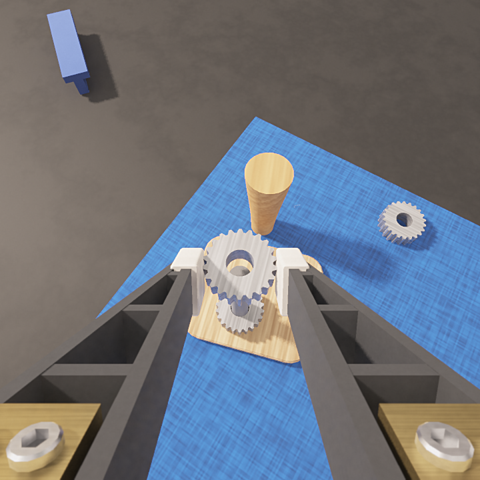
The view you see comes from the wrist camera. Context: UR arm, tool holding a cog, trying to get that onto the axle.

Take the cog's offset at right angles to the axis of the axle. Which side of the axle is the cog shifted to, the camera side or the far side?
The camera side, 1.1 mm.

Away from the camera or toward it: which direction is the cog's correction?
Away from the camera.
